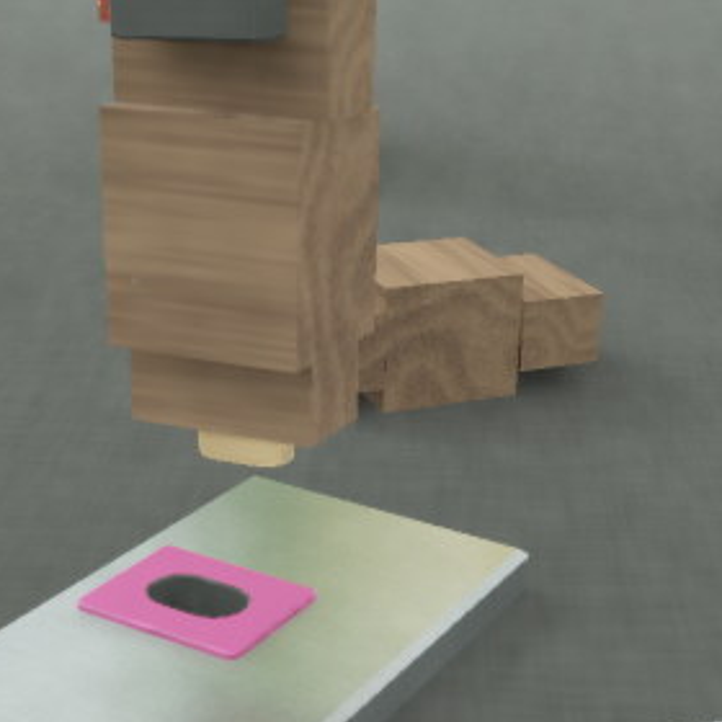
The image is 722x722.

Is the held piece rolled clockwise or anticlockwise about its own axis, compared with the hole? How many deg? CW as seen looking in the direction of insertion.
Anticlockwise, 8°

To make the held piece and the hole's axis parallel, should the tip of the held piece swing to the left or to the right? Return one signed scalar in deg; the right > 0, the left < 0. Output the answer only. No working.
1

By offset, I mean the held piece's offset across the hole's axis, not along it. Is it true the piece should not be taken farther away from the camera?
Yes

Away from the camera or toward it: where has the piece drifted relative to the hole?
Away from it

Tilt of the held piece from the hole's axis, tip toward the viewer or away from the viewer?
Toward

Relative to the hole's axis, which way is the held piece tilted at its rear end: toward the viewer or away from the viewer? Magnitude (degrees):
Away, 6°

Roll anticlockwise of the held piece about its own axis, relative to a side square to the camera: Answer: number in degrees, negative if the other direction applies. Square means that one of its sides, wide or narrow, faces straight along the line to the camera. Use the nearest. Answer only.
-27

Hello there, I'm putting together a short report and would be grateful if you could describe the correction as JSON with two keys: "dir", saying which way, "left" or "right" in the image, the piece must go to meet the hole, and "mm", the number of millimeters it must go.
{"dir": "left", "mm": 8.2}

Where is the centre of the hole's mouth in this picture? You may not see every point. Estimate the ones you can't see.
(198, 595)

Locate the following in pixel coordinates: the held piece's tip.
(246, 455)

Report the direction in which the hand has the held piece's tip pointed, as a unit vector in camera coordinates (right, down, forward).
[-0.05, 0.91, 0.40]

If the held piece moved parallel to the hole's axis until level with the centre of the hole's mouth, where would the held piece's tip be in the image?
(249, 588)
